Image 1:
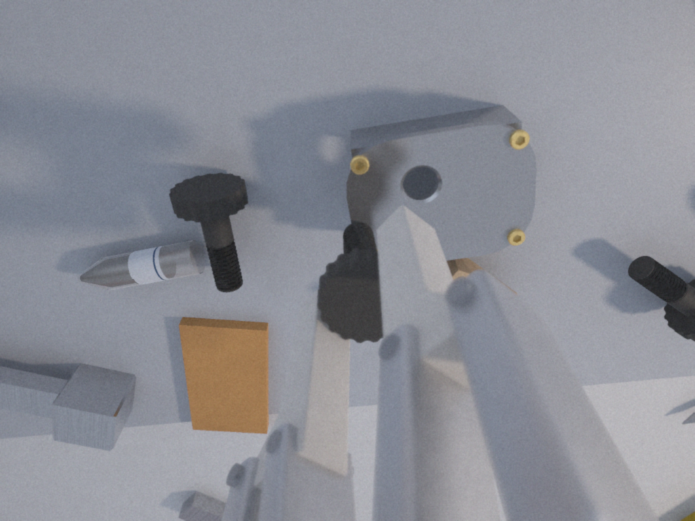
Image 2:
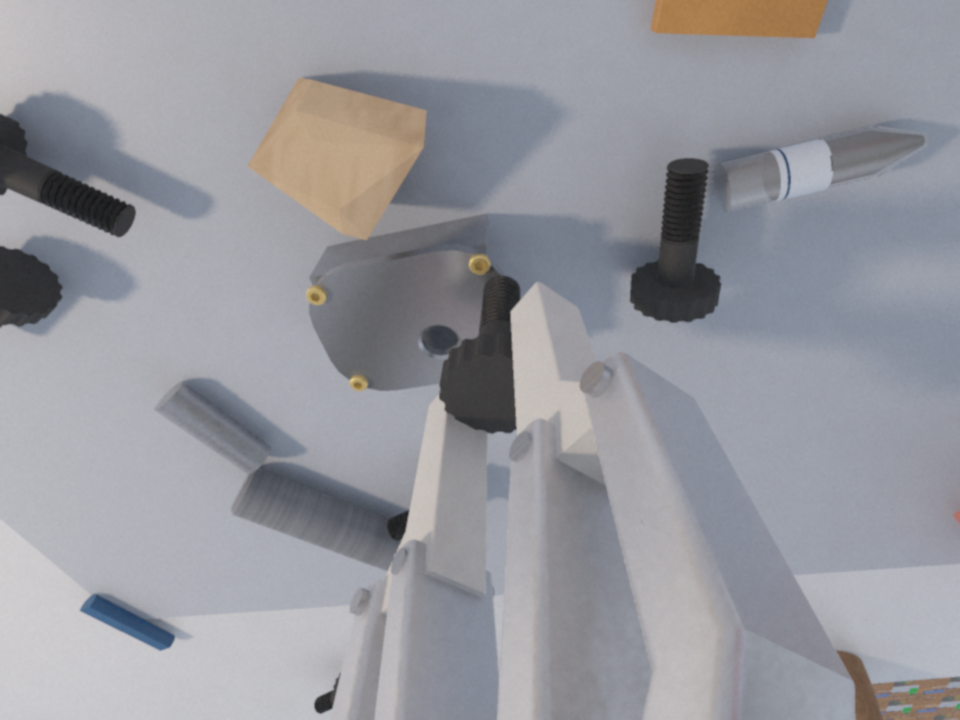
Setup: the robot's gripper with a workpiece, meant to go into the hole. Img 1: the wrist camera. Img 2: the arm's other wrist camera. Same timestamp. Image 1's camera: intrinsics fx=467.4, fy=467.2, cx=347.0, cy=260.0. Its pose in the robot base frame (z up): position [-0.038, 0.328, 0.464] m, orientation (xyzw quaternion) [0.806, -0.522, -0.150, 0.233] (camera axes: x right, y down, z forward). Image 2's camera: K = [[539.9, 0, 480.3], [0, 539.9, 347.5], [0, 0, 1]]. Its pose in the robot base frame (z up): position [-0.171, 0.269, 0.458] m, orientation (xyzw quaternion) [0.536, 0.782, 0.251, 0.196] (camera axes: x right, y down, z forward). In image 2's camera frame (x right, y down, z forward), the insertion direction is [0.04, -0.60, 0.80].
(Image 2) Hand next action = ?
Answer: Swing the workpiece's rear end 4.1 deg to the near side, pivoting on its tip. Shift the workpiece 16 mm left and 20 mm to the far side. Then slide it straight in.
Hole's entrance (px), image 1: (421,185)
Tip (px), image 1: (358,235)
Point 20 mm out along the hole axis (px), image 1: (431,215)
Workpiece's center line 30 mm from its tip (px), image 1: (364,285)
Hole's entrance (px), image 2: (439,342)
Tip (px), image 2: (502,290)
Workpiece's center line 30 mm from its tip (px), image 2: (497,368)
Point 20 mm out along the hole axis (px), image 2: (431,389)
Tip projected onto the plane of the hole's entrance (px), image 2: (502,289)
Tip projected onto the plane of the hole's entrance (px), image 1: (358,234)
